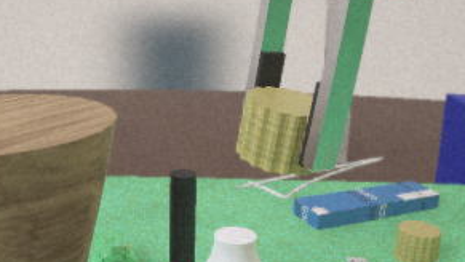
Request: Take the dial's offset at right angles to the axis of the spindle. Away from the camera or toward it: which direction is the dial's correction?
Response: Toward the camera.
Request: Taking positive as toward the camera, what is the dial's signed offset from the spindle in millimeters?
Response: -13.9 mm
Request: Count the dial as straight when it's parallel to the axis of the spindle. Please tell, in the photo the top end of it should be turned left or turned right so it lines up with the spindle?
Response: left
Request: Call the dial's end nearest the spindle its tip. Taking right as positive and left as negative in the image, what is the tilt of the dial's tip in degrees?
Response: -8°
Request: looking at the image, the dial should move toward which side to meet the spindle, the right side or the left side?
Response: the left side
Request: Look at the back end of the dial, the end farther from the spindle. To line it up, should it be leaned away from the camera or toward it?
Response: Away
